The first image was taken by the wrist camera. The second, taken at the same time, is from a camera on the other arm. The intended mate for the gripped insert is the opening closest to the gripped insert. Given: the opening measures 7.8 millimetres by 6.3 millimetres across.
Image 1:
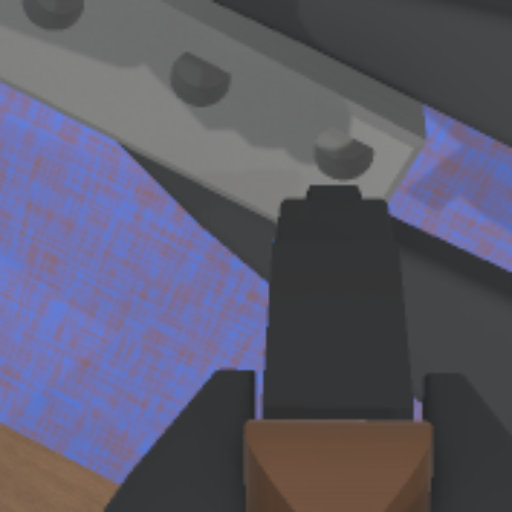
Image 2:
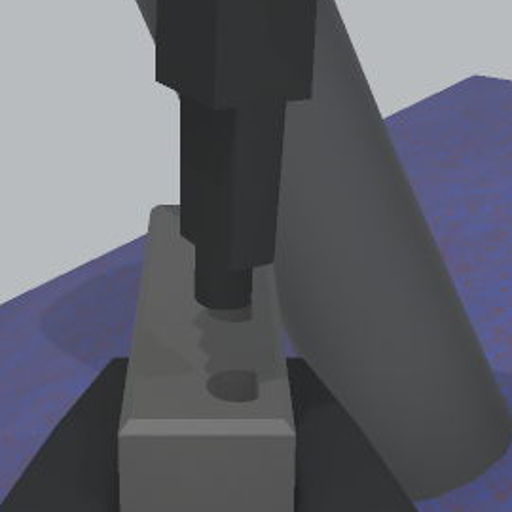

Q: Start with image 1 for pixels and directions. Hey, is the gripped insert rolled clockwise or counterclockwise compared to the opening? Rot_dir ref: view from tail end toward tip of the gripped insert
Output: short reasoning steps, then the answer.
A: Across its tip, its midline runs from (305, 199) to (362, 199)
Matched to the opening, that would run from (309, 186) to (358, 211)
So it's rolled about 29° counterclockwise
Final answer: counterclockwise

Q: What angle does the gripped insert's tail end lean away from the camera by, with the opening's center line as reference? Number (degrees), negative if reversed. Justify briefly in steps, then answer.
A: Tip at (333, 199)
50 mm back along its center line: (336, 410)
If it were straight, that would be at (331, 423)
The difference has a component of 13.0 px toward the camera
At about 9.0 px/mm, that's 13.0 / 9.0 = 1.4 mm
Its tail end leans asin(1.4 / 50) = 2° that way, so its tip points away from the camera
Final answer: -2

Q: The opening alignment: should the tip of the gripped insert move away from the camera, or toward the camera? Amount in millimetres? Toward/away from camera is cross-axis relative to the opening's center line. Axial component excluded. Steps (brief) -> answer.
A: Image 1: tip at (333, 199), opening at (343, 152)
Image 2: tip at (224, 298), opening at (238, 385)
Let g be the gap along the axis, d the offset away from image 1's camera, and s the offset to the right in image 1
s ≈ -1.2 mm
In image 1 it looks 5.7 mm out along the axis: 0.4 g + 0.91 d + 0.01 s = 5.7
In image 2 it looks 9.9 mm out along the axis: 0.87 g - 0.25 d - 0.42 s = 9.9
Solving: g = 11.2 mm, d = 1.4 mm
Final answer: 1.4 mm toward
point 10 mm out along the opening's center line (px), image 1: (343, 185)
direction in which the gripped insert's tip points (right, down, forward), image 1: [0.02, -0.33, 0.94]
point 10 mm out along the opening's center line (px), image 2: (238, 308)
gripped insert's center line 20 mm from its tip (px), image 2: (229, 133)
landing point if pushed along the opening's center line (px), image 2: (223, 383)
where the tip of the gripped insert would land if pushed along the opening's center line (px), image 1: (334, 161)
